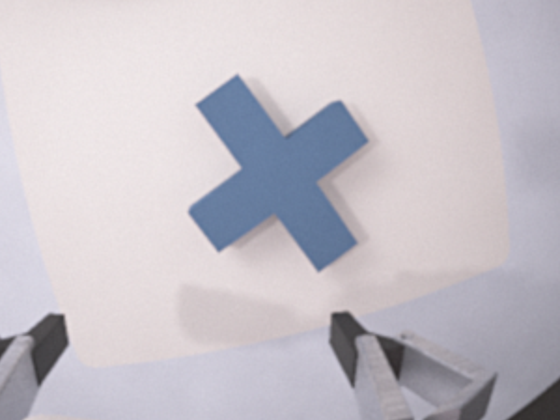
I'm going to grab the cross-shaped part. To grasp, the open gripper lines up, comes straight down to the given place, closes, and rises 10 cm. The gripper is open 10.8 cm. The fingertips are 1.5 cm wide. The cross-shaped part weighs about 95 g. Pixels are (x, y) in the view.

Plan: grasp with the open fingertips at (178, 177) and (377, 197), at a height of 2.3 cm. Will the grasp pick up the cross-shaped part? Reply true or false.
false
